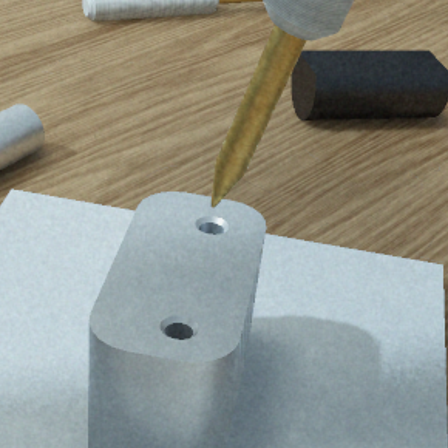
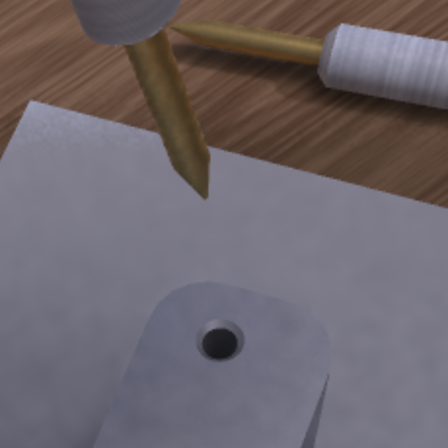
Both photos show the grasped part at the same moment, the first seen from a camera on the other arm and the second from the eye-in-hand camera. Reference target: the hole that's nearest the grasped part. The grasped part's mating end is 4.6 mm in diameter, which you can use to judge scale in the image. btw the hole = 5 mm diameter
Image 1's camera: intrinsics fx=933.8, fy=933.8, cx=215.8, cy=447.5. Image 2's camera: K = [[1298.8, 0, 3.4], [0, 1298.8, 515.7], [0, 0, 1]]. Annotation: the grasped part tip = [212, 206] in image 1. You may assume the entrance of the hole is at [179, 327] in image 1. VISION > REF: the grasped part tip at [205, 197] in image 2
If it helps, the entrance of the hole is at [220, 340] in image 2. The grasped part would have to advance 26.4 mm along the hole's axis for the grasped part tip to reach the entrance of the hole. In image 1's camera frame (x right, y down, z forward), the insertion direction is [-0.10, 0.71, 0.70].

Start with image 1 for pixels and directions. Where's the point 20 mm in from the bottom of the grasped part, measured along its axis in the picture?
[266, 86]

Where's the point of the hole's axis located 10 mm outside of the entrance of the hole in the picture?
[183, 278]

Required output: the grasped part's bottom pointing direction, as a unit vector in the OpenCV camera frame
[-0.36, 0.63, 0.69]

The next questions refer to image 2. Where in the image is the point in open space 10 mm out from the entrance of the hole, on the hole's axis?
[221, 303]

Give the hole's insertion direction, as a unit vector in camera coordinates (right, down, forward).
[0.13, 0.37, 0.92]

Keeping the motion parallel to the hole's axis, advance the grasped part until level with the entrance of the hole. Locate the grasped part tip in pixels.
[204, 307]

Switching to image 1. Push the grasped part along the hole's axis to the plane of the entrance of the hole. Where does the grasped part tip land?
[197, 346]

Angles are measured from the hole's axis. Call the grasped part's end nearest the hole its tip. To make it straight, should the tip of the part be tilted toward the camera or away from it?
The tip should be tilted 2° toward the camera.

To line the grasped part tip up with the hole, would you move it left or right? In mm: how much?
3 mm left

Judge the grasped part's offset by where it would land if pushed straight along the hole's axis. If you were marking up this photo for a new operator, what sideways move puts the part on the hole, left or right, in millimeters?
Left, 3 mm

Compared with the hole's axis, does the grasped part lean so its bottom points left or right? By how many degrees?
16° left

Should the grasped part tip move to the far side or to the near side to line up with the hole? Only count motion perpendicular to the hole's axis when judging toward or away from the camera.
Far side

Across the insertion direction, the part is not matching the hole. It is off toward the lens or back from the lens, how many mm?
Toward the lens, 5 mm.
